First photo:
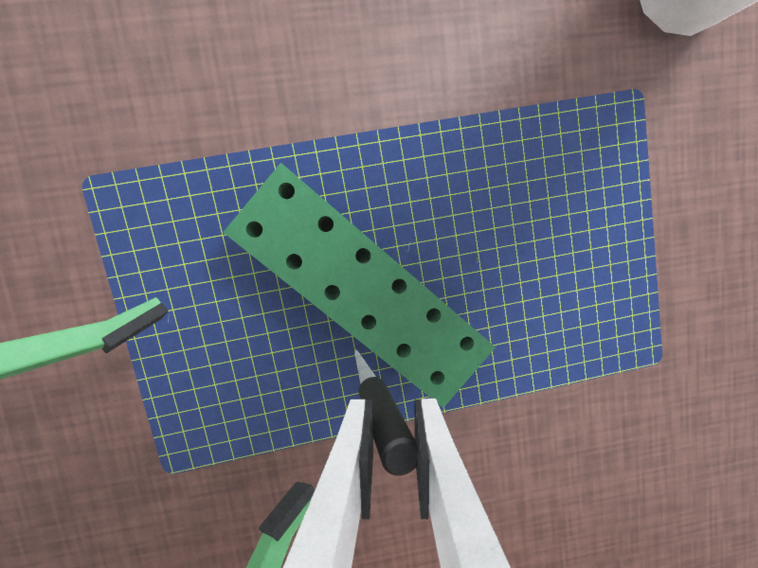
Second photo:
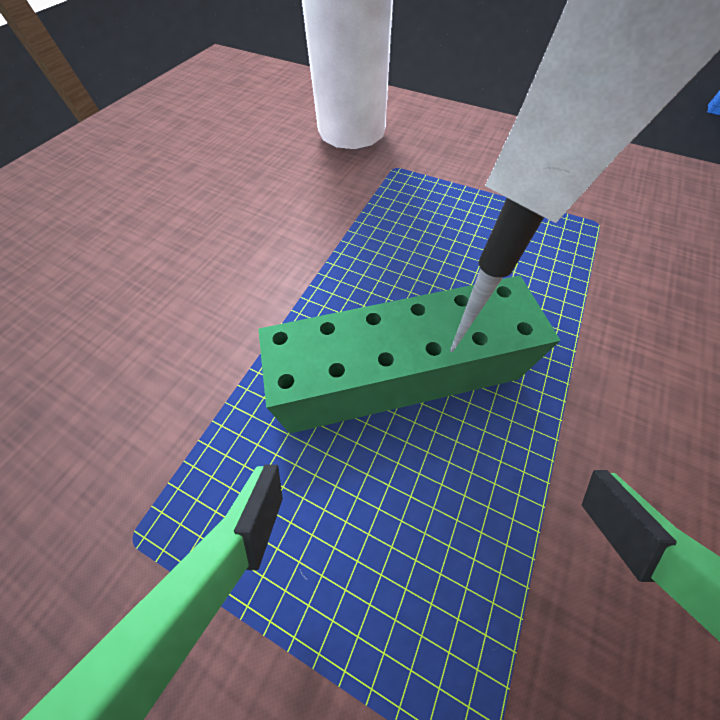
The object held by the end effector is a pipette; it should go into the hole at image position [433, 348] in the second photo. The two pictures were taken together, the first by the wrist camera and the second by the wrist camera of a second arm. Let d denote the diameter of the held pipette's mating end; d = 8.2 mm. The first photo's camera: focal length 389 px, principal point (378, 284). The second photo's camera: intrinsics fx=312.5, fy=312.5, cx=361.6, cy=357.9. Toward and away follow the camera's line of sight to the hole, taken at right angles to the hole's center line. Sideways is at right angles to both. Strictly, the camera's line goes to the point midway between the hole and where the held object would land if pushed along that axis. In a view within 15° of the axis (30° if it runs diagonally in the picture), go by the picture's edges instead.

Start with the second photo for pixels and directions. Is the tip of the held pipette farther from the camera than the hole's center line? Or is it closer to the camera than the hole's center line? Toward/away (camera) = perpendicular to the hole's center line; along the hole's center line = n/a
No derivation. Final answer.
closer

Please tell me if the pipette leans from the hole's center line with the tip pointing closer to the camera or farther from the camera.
closer

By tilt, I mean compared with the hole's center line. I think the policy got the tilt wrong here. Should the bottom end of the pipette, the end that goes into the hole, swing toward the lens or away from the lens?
away
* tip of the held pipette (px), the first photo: (355, 351)
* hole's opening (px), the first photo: (368, 322)
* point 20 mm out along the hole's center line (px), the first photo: (372, 330)
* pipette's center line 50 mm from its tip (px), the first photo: (371, 388)
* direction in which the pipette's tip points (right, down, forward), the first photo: [-0.18, -0.13, 0.97]
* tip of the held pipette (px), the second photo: (451, 350)
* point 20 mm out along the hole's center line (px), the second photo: (441, 329)
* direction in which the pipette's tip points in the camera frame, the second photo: [-0.03, 0.51, 0.86]
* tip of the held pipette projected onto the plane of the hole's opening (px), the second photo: (442, 370)
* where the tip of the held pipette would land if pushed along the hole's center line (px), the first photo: (353, 339)

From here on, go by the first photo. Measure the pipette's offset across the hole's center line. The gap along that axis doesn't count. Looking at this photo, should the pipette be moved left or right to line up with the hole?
It should be moved right.
